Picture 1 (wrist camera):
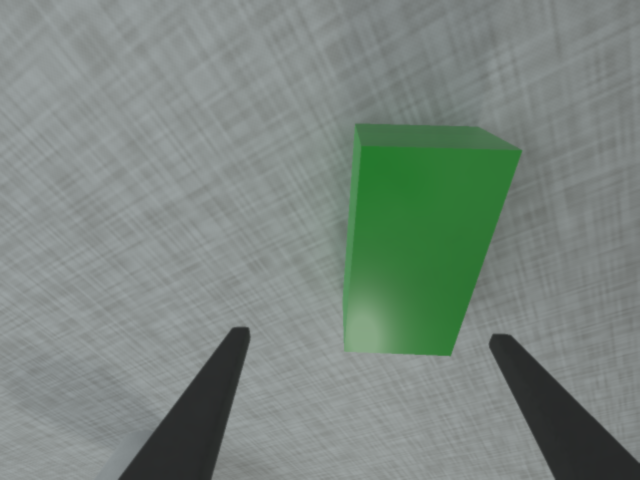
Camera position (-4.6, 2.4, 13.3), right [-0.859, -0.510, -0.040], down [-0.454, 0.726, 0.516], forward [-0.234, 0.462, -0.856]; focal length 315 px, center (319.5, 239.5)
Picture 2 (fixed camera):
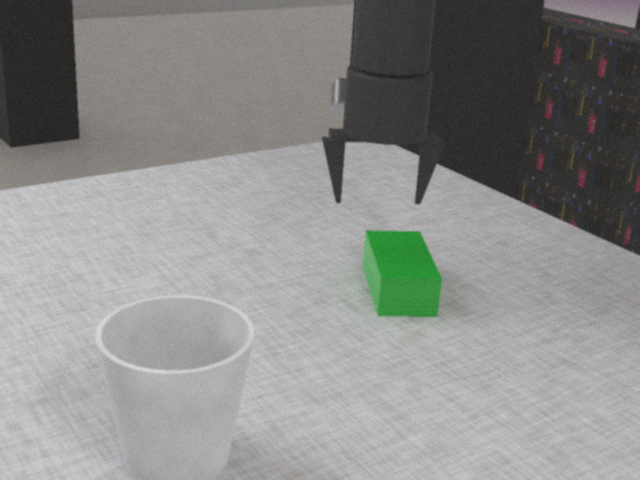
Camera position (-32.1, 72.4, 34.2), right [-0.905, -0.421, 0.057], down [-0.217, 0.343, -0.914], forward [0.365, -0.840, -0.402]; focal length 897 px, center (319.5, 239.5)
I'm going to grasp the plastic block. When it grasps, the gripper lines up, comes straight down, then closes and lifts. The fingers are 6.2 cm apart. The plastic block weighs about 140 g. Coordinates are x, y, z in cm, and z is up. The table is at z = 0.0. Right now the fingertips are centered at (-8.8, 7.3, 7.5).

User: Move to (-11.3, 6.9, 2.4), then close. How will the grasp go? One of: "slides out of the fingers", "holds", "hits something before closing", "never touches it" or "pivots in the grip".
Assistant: holds
